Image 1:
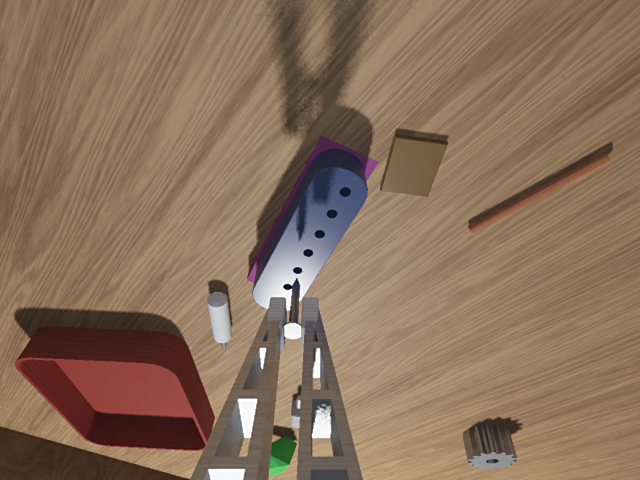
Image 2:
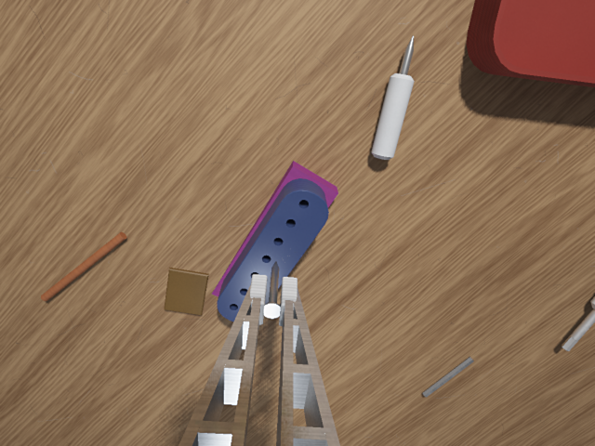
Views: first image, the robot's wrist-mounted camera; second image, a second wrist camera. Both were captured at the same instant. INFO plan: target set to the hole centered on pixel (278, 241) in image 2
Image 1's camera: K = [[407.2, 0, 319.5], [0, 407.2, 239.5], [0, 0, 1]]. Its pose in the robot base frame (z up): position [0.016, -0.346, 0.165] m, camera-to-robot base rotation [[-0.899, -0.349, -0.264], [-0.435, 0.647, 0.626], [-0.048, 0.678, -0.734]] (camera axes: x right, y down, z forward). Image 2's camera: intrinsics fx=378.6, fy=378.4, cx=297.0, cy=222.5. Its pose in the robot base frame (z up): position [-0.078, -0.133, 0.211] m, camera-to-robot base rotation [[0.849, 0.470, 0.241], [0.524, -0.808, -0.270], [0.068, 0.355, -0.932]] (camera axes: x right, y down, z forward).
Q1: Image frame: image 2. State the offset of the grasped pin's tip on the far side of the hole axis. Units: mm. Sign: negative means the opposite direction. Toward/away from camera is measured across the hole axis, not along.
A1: 5.4
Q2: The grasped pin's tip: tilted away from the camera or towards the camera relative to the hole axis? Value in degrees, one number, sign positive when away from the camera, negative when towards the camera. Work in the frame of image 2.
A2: -6
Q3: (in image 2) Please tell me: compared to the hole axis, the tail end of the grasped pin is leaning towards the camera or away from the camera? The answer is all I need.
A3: away
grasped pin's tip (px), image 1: (296, 278)
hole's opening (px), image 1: (297, 270)
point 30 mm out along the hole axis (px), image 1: (294, 315)
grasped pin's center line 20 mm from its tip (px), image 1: (294, 305)
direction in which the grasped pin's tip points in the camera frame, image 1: [0.00, -0.52, 0.85]
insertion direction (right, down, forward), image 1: [0.00, -0.61, 0.79]
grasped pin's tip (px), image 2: (276, 261)
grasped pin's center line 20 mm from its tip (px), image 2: (273, 287)
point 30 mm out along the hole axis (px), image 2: (276, 272)
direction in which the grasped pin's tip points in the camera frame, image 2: [0.00, -0.52, 0.85]
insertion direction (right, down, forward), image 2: [-0.01, -0.44, 0.90]
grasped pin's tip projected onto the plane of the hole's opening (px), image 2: (276, 250)
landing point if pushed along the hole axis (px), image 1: (298, 262)
